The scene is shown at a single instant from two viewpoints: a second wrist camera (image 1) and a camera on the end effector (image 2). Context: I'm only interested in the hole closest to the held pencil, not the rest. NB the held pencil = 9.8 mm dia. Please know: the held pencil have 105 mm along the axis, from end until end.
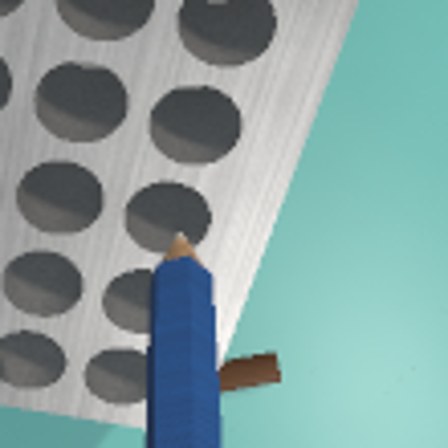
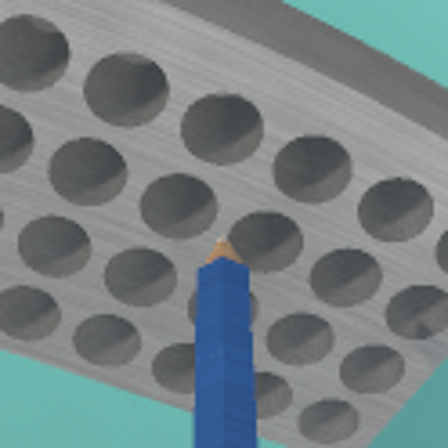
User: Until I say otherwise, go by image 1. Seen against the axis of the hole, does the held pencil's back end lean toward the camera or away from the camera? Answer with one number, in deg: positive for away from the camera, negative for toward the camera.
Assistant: 0
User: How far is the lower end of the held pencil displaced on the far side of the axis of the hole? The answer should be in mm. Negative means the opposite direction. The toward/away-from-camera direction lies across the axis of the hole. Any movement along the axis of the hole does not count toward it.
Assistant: 0.5
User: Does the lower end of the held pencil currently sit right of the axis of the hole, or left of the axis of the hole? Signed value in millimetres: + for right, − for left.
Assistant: -3.3
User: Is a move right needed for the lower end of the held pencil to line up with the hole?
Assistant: yes
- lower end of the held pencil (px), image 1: (180, 234)
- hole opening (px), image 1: (195, 125)
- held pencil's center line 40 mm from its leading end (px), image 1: (182, 401)
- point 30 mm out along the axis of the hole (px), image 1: (199, 203)
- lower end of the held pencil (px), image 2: (222, 237)
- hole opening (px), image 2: (222, 129)
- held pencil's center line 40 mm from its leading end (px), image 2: (225, 386)
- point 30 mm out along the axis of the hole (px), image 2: (223, 198)
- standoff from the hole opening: 38.7 mm
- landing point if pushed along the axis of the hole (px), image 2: (221, 143)
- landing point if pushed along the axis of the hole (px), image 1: (178, 128)
